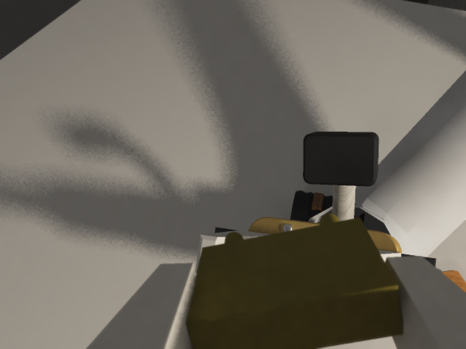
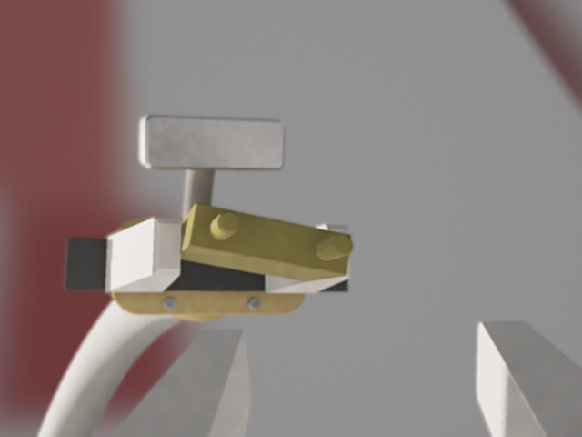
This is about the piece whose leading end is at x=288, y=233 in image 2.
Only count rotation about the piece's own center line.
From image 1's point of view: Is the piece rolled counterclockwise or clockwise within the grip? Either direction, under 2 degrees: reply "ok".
Counterclockwise
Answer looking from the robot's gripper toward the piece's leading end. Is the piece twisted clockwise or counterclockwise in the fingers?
Counterclockwise
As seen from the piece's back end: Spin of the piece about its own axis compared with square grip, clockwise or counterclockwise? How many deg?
Counterclockwise, 9 degrees
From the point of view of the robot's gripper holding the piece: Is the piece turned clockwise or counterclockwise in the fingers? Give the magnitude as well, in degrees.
Counterclockwise, 9 degrees
